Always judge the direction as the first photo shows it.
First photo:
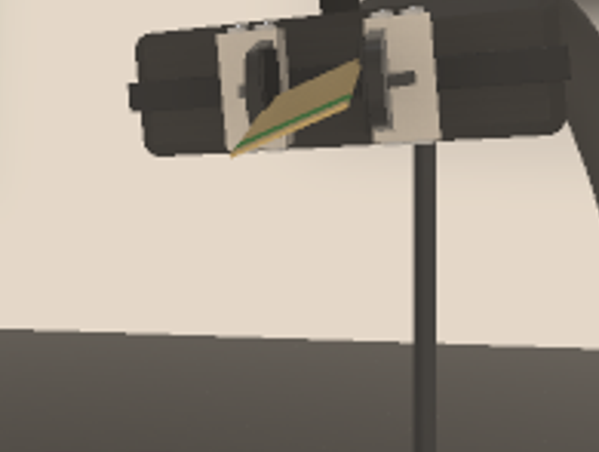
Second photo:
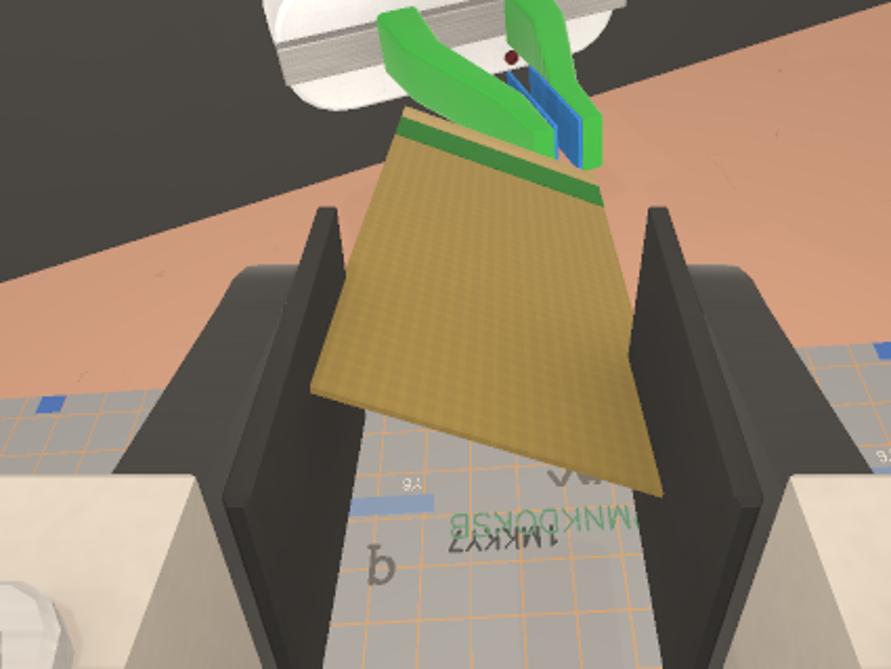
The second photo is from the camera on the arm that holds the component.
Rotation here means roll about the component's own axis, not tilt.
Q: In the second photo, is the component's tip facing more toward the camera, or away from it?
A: away
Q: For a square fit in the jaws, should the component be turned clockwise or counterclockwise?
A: clockwise
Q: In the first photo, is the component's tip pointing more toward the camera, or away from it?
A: toward
